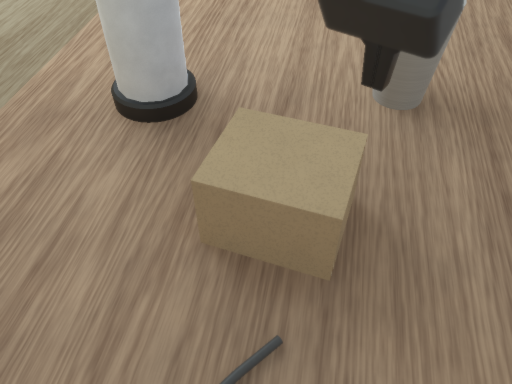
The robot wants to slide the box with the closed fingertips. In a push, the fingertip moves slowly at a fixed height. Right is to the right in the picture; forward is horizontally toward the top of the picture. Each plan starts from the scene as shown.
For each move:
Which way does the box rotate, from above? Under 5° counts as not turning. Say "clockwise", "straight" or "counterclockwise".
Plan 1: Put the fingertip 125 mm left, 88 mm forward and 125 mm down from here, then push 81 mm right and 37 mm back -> clockwise
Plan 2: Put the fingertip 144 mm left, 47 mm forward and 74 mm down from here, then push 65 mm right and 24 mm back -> straight
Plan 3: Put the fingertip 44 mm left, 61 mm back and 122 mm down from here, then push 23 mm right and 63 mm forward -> counterclockwise
